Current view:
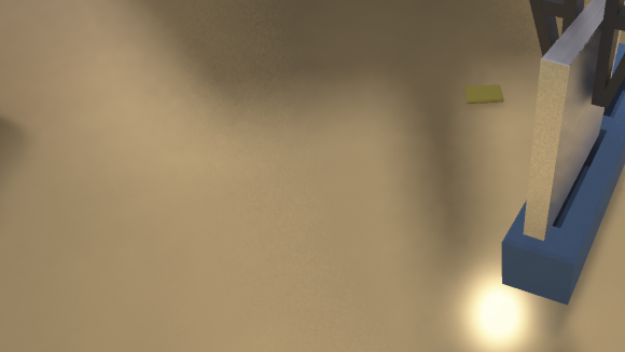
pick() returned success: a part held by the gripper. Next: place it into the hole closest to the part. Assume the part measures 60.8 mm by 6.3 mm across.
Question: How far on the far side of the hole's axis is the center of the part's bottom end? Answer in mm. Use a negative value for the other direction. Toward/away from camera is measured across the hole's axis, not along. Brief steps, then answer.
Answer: Lower end at (565, 178), hole at (577, 171)
Gap along the axis ≈ 12.0 mm
Pushed straight in, it lands at (562, 206)
Its miss has a component of 35.9 px closer to the camera
Scale that way ≈ 1.82 px/mm
Offset = 35.9 / 1.82 = 19.7 mm
Answer: -19.7
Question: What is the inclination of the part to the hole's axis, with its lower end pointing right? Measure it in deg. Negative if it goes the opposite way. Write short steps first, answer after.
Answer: Lower end at (565, 178)
50 mm back along its center line: (594, 13)
If it were straight, that would be at (585, 15)
The difference has a component of 7.9 px right
At about 4.1 px/mm, that's 7.9 / 4.1 = 1.9 mm
Its upper end leans asin(1.9 / 50) = 2° that way, so its lower end points left
Answer: -2
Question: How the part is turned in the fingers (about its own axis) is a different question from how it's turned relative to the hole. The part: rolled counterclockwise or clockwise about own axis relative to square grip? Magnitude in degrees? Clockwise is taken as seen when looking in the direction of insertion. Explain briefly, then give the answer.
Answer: Across its lower end, its midline runs from (556, 175) to (575, 181)
Square in the fingers, that would run from (556, 175) to (575, 181)
So it's rolled about 0°
Answer: 0°
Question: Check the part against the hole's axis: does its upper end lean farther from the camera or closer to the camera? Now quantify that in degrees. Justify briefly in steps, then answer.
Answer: Lower end at (565, 178)
50 mm back along its center line: (594, 13)
If it were straight, that would be at (585, 15)
The difference has a component of 3.3 px farther from the camera
At about 1.68 px/mm, that's 3.3 / 1.68 = 2.0 mm
Its upper end leans asin(2.0 / 50) = 2° that way, so its lower end points closer to the camera
Answer: farther, 2°
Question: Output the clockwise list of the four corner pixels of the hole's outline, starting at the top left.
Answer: (591, 126), (607, 130), (560, 228), (541, 222)
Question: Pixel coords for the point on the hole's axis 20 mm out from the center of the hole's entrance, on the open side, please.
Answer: (584, 124)
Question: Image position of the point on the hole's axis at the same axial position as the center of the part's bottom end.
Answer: (581, 144)
